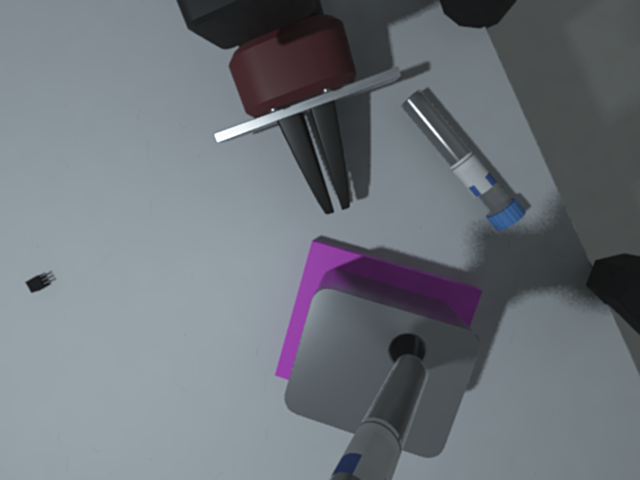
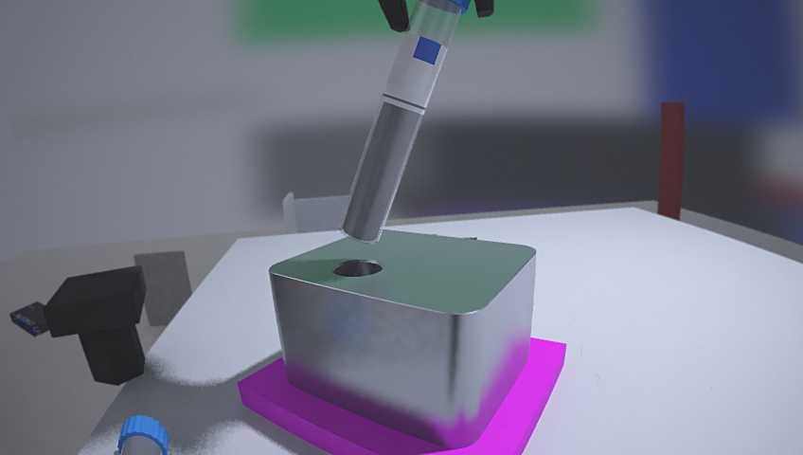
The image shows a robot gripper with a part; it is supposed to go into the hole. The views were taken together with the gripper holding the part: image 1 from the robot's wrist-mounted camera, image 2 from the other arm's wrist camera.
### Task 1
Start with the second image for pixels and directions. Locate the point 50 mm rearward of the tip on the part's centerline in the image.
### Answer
(395, 126)
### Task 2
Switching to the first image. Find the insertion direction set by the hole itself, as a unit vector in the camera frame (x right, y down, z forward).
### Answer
[0.11, -0.11, 0.99]
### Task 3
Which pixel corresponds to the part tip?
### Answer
(411, 369)
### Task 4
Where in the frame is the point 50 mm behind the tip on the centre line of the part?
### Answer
(385, 426)
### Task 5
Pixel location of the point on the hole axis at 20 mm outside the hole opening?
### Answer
(413, 367)
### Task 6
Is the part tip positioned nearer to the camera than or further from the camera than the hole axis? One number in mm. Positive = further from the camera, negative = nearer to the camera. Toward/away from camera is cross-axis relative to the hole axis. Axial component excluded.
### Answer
4.1
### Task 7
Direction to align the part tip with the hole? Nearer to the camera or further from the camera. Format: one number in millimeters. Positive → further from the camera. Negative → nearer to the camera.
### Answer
-4.1
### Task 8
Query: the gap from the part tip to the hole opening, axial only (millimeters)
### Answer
13.5 mm
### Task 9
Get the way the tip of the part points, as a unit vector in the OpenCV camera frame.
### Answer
[0.47, -0.15, 0.87]
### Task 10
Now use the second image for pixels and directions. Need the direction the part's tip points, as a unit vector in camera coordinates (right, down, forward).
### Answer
[-0.33, 0.90, 0.28]
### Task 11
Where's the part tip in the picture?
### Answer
(358, 235)
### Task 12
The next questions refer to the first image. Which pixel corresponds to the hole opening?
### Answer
(407, 351)
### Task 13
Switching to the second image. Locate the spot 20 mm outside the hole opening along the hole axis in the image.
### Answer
(354, 223)
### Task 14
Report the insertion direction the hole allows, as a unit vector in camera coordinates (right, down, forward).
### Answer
[0.04, 0.97, 0.23]
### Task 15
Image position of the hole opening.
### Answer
(357, 267)
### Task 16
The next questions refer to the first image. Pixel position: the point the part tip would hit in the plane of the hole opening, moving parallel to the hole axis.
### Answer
(408, 358)
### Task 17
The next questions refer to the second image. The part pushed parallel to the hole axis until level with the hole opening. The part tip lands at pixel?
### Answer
(360, 264)
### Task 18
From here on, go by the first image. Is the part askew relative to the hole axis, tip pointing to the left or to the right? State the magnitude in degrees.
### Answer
Right, 21°
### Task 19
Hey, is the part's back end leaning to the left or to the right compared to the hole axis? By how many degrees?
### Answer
Left, 21°
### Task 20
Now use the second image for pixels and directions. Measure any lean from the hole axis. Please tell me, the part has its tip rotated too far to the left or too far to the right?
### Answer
Too far to the left.
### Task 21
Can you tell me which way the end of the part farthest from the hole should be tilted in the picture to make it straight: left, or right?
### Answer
Left
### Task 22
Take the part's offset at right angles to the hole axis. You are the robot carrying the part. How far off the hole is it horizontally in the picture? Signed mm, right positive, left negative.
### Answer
+1.3 mm
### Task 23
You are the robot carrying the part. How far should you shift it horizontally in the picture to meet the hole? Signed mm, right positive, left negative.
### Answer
-1.3 mm
